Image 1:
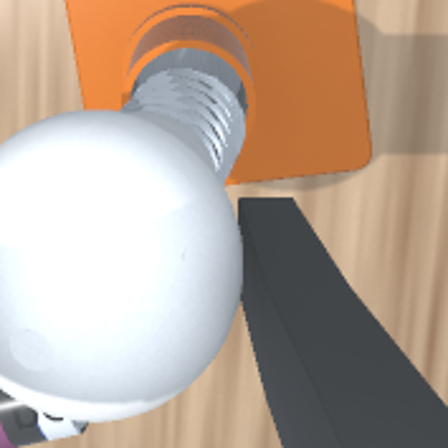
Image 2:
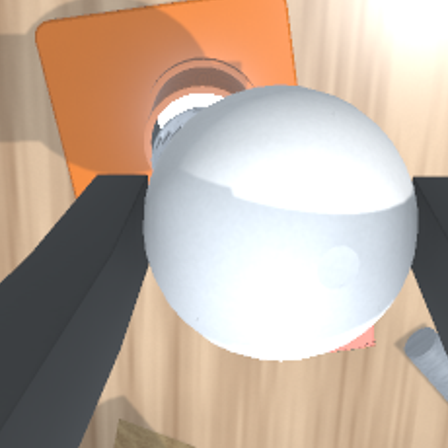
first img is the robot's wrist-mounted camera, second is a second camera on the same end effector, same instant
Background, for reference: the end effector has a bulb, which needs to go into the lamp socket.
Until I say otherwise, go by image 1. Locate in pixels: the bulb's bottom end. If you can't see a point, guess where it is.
(188, 121)

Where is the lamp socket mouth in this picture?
(188, 105)

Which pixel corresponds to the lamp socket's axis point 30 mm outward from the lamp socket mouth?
(186, 152)

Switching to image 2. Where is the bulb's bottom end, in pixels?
(201, 156)

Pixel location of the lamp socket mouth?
(203, 143)

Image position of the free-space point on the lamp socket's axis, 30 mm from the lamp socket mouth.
(201, 182)

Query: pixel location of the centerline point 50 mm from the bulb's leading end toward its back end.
(270, 212)

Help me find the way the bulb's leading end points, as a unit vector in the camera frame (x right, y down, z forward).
[-0.37, -0.23, 0.90]

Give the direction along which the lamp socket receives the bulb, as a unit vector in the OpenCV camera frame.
[-0.11, -0.33, 0.94]

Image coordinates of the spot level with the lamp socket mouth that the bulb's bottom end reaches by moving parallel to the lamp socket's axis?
(202, 143)

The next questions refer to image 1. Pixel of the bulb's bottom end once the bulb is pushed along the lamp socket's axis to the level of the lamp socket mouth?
(189, 105)

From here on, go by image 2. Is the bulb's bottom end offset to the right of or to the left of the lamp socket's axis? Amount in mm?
Left, 0.2 mm

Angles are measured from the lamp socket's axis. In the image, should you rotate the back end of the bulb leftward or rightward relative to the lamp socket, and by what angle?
Leftward, 15°

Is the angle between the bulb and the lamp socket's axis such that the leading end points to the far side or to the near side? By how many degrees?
Far side, 6°

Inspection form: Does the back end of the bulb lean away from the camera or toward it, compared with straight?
The back end leans 6° toward the camera.

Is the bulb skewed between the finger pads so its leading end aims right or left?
Left
